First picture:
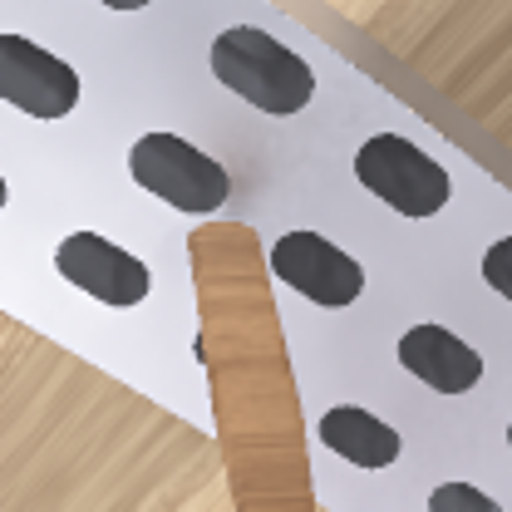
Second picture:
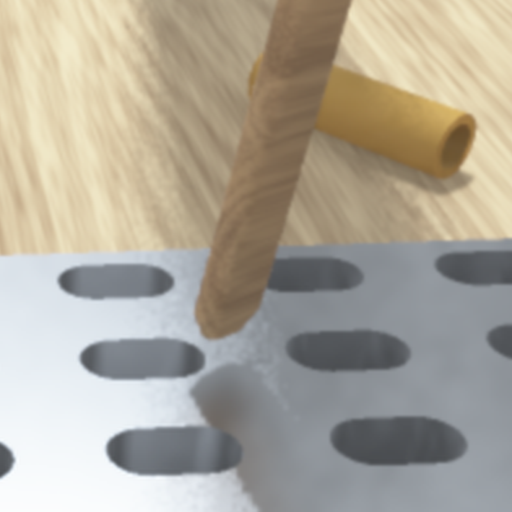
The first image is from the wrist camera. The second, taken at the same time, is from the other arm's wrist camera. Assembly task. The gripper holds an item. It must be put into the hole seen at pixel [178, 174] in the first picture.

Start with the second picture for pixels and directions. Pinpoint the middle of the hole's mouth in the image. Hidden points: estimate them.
(142, 358)

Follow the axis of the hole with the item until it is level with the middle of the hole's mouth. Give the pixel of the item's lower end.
(216, 363)

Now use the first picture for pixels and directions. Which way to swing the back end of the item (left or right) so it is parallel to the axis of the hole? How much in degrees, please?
6° left

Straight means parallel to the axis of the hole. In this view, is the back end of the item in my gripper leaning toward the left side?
No

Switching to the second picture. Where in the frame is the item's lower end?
(220, 331)

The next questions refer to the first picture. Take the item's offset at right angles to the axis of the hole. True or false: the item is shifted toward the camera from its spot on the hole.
False

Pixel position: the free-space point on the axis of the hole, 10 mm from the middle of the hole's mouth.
(177, 194)

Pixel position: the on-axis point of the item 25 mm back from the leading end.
(235, 299)

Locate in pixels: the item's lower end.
(220, 228)

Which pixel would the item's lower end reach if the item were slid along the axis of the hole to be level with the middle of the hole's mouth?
(220, 215)

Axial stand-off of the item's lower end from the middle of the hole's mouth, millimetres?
6 mm

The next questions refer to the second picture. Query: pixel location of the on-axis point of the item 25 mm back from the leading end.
(262, 185)

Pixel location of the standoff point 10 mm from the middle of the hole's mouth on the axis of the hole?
(148, 304)

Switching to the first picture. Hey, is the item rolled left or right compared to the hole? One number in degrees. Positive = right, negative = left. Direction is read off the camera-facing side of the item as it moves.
-37

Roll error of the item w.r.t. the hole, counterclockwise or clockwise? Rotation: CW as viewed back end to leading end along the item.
Counterclockwise

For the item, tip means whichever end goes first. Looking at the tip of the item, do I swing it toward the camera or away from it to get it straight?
Away

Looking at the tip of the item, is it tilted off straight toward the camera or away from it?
Toward
